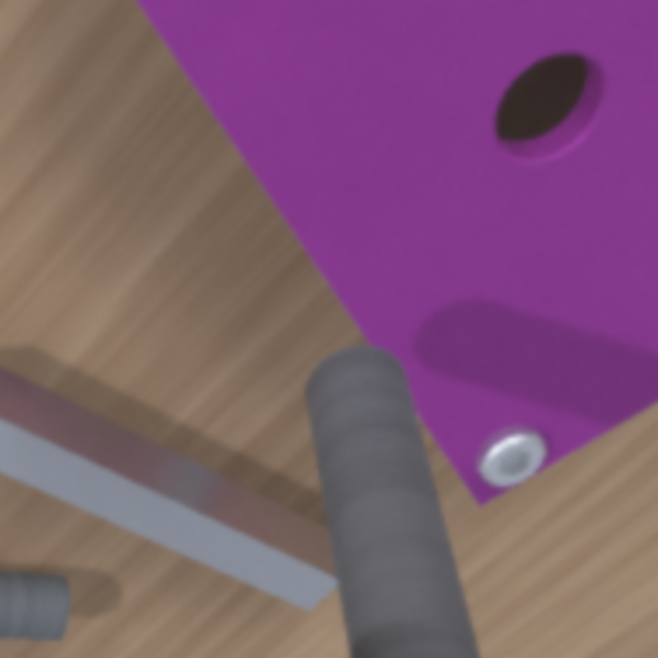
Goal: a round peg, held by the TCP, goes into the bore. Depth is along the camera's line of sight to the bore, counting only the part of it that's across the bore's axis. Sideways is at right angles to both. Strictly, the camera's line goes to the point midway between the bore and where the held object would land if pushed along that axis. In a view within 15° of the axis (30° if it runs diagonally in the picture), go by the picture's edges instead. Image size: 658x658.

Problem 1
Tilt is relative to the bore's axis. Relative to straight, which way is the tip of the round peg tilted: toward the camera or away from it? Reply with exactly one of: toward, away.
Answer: away

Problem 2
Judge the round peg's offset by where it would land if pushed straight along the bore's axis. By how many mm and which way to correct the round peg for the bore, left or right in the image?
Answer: 25.2 mm right

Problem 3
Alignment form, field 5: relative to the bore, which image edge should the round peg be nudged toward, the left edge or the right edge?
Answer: Right edge

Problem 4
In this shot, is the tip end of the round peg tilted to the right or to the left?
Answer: It's tilted to the right.

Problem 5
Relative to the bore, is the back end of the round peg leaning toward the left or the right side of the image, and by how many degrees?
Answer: Toward the left side, 7 degrees
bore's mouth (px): [550, 109]
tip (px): [355, 388]
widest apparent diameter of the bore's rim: 123 px
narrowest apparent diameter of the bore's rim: 85 px
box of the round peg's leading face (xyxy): [305, 345, 406, 429]
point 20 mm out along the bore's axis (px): [652, 229]
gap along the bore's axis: 15.0 mm
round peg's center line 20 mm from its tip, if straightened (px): [434, 541]
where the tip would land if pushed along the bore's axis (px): [306, 294]
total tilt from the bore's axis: 11°
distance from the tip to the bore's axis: 25.2 mm
